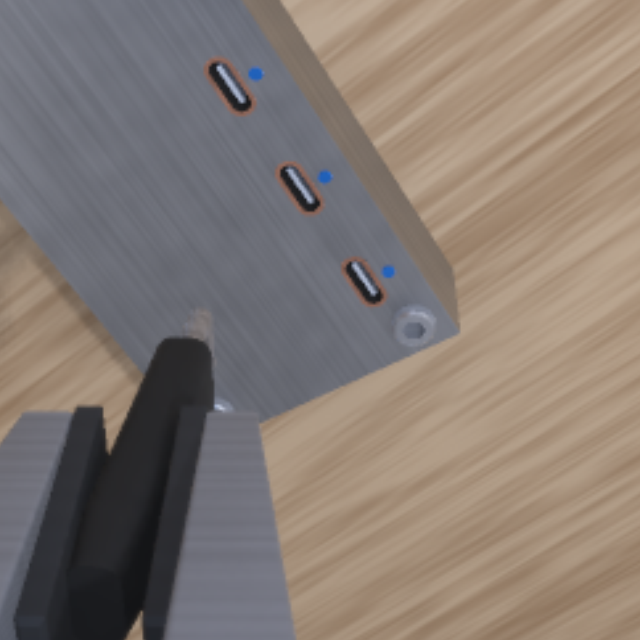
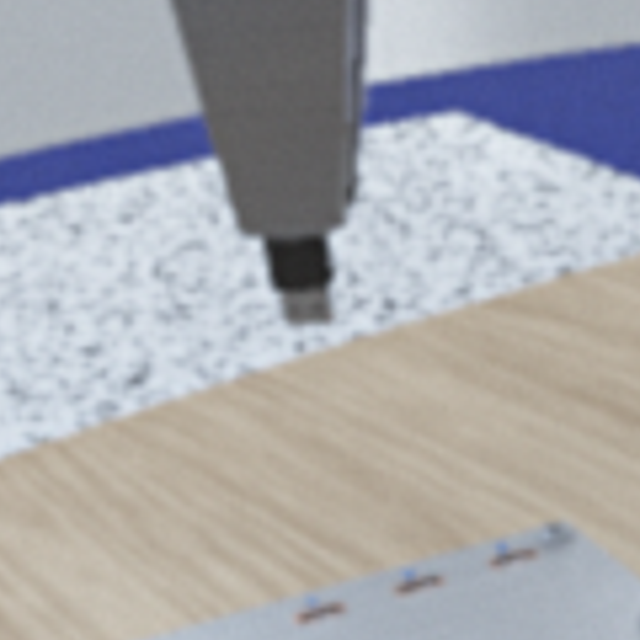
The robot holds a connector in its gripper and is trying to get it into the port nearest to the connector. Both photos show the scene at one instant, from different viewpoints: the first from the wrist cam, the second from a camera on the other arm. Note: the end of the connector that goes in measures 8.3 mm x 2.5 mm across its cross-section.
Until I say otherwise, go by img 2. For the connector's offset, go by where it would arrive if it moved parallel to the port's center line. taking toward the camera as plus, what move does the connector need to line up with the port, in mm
+1.1 mm
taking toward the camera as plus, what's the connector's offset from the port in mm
-1.1 mm
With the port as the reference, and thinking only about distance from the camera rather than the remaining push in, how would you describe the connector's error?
Further from the camera than the target
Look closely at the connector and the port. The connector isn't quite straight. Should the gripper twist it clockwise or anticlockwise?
anticlockwise
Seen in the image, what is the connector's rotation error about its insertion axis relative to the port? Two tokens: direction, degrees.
clockwise 30
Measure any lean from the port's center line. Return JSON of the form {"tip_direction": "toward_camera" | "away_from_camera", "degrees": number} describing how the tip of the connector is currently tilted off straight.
{"tip_direction": "away_from_camera", "degrees": 6}
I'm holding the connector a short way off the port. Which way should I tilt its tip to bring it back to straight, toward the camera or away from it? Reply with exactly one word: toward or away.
toward
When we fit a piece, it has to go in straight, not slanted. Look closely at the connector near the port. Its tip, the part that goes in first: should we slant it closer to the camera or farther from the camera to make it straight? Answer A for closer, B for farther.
A
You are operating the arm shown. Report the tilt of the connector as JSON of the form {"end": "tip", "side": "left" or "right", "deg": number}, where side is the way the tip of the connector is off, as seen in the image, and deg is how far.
{"end": "tip", "side": "right", "deg": 4}
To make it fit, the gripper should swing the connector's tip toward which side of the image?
Left
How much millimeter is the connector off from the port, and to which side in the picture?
3.6 mm to the right
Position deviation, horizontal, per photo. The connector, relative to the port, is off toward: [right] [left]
Right
